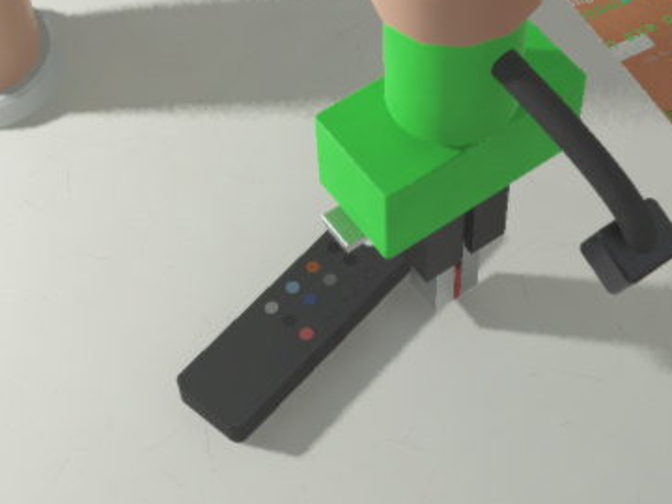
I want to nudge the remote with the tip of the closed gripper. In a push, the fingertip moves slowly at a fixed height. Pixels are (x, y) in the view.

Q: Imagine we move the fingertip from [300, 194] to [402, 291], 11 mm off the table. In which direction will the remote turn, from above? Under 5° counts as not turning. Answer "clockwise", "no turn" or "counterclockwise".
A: clockwise
